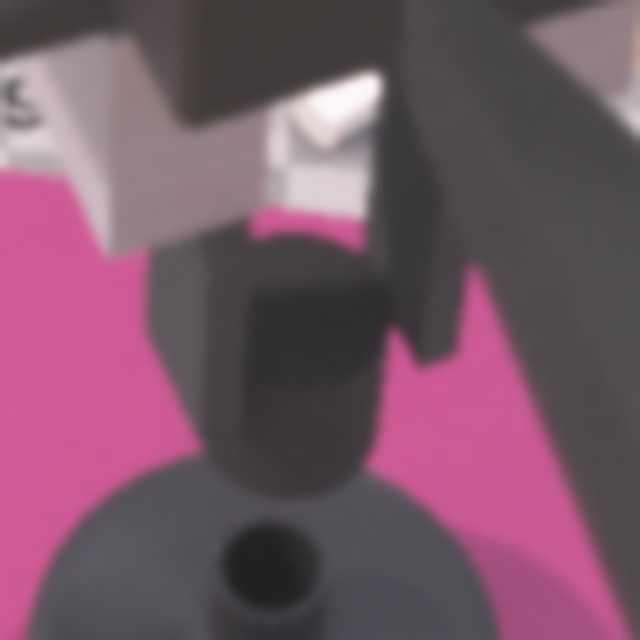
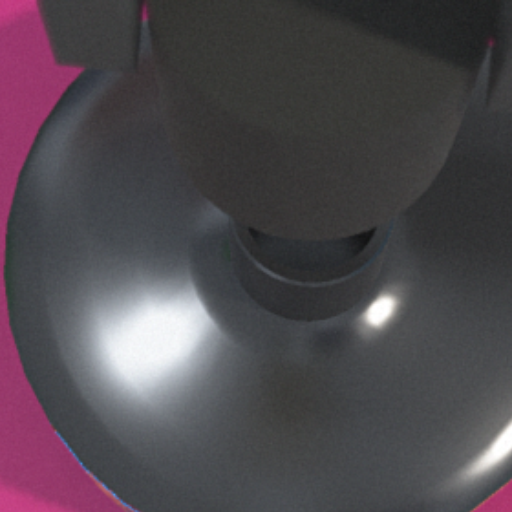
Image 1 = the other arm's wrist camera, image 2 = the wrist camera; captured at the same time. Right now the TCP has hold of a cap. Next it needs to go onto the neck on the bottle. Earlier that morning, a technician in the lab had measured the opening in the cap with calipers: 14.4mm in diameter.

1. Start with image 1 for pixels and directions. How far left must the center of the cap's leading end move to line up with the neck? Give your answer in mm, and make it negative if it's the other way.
0.4
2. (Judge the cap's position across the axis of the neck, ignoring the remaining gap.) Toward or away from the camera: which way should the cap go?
Toward the camera
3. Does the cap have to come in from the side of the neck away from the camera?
Yes
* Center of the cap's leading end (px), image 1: (287, 421)
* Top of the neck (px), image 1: (271, 566)
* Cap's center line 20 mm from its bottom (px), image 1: (296, 309)
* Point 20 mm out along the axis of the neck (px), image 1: (279, 467)
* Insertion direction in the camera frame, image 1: [-0.03, 0.67, 0.74]
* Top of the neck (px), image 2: (312, 203)
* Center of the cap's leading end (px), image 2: (311, 97)
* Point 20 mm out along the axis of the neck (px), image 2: (322, 120)
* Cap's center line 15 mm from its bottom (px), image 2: (320, 2)
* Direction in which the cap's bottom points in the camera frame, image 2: [-0.04, 0.15, 0.99]
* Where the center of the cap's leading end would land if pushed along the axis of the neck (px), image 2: (299, 213)
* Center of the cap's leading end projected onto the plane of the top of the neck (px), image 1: (275, 556)
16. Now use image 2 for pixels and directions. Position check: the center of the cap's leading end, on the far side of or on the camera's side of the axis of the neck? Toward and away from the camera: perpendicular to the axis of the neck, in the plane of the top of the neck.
Camera's side
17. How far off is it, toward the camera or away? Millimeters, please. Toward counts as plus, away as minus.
+0.9 mm
